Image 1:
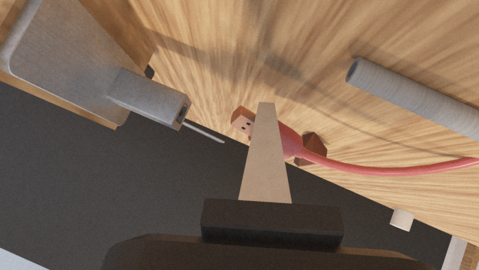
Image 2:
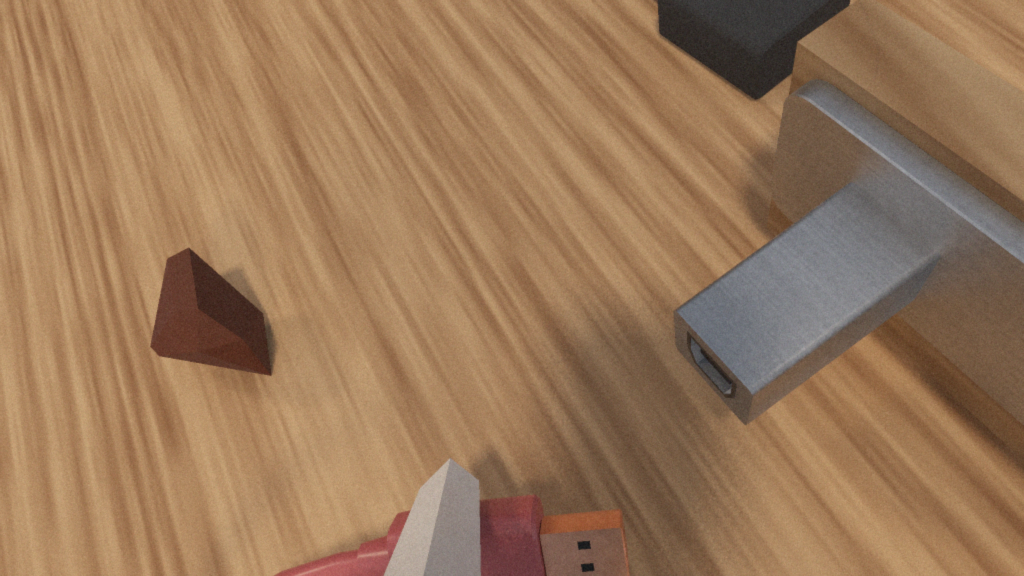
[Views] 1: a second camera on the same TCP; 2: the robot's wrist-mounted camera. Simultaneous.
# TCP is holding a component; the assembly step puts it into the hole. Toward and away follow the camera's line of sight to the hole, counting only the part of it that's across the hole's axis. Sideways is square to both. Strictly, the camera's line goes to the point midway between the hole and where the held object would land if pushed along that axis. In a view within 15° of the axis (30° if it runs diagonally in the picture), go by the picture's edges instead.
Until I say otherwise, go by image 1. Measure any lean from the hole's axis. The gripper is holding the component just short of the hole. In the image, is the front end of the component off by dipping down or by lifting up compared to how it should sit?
up
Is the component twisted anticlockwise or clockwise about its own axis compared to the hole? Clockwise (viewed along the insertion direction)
Clockwise
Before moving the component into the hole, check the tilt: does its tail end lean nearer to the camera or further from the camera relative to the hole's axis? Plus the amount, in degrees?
Further, 29.5°
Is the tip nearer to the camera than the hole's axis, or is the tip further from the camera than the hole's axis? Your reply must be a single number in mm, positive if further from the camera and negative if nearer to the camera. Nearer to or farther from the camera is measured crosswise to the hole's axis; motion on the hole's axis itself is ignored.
-9.3
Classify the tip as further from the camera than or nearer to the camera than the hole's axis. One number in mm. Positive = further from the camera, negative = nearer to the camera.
-9.3
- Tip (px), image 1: (235, 114)
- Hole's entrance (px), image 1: (182, 113)
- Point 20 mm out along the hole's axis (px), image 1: (221, 129)
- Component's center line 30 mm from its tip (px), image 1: (286, 143)
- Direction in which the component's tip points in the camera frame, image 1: [-0.79, -0.44, -0.42]
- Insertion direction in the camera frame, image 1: [-0.92, -0.39, 0.09]
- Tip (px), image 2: (625, 538)
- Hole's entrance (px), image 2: (710, 369)
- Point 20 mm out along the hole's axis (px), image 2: (601, 449)
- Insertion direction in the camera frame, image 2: [0.81, -0.57, 0.08]
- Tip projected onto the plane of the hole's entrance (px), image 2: (757, 439)
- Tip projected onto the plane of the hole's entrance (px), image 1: (184, 92)
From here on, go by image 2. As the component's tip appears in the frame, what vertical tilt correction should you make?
Tip tilted up
